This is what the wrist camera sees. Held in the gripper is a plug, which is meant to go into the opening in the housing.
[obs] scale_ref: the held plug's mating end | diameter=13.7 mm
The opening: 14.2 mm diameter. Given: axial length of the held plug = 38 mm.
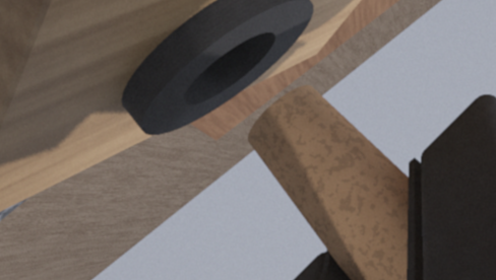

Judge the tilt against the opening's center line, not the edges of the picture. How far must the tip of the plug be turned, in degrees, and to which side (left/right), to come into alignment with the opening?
3 degrees, right
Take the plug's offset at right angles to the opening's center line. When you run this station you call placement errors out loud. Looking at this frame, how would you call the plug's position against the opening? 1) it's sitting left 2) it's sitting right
2
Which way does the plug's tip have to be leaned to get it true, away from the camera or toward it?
Toward
